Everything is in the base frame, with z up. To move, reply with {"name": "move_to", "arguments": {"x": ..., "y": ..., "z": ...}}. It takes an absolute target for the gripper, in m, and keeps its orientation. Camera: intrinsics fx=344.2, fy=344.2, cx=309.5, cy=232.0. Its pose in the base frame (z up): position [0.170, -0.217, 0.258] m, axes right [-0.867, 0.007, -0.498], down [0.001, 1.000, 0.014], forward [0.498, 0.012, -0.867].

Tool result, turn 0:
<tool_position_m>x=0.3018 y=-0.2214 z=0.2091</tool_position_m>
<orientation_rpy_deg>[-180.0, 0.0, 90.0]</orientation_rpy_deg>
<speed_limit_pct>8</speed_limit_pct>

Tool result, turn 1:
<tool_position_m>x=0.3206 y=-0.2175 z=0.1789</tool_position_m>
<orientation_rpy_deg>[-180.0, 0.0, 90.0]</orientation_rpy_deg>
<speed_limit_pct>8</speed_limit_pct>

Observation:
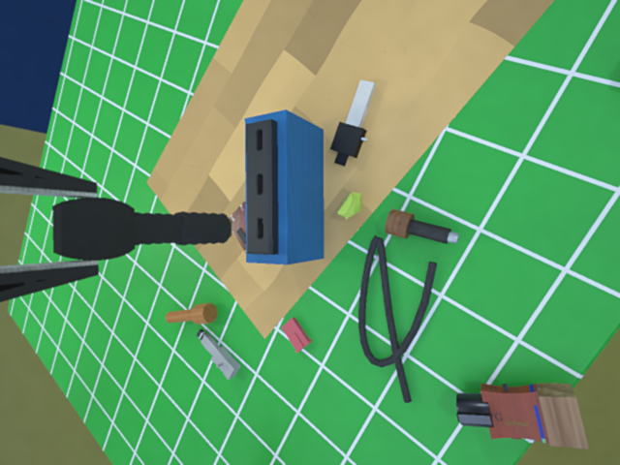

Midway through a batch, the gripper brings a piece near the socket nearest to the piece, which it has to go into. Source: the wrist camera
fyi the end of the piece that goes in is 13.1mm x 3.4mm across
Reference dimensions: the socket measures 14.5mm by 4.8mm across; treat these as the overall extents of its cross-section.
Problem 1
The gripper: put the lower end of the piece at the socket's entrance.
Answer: {"name": "move_to", "arguments": {"x": 0.3206, "y": -0.2175, "z": 0.1491}}
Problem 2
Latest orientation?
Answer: [-180.0, 0.0, 90.0]
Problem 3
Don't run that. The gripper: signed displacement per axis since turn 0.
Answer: x=0.0188 y=0.0039 z=-0.0302
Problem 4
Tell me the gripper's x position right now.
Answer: 0.3206 m
